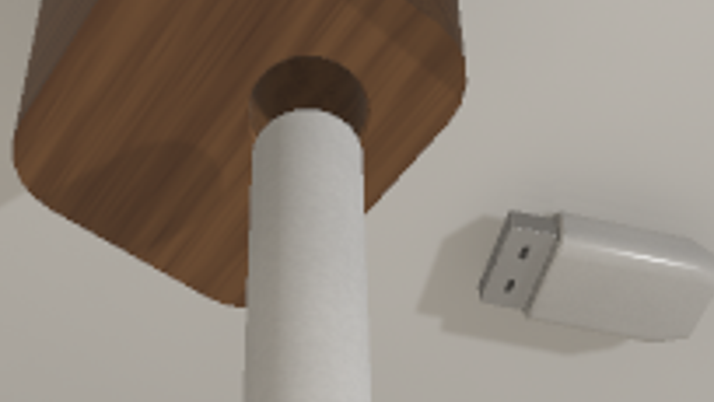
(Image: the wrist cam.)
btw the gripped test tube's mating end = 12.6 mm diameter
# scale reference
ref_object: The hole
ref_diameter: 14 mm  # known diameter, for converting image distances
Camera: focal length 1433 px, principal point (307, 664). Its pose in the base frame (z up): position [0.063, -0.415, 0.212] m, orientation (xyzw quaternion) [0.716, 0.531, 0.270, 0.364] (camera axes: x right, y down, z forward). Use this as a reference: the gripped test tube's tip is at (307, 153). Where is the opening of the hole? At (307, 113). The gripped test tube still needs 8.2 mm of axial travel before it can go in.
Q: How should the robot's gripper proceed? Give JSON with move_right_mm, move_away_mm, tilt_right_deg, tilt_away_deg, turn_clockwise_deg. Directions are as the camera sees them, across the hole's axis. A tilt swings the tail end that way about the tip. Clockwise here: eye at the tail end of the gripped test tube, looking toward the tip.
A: {"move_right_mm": 0.0, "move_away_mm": 0.2, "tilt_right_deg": 0, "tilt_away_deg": 0, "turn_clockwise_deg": 0}

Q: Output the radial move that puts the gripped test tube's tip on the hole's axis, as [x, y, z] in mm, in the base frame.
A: [0.1, 0.0, 0.0]

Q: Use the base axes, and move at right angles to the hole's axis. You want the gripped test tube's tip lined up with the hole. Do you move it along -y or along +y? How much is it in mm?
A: 0.0 mm

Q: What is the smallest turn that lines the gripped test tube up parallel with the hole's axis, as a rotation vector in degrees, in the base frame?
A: [0, 0, 0]

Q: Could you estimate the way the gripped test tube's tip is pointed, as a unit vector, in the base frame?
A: [0.00, 0.00, -1.00]
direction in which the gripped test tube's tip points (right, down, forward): [0.00, -0.81, 0.59]
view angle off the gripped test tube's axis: 35 degrees
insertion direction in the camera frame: [0.00, -0.81, 0.59]
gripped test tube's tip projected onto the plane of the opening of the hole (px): (307, 112)
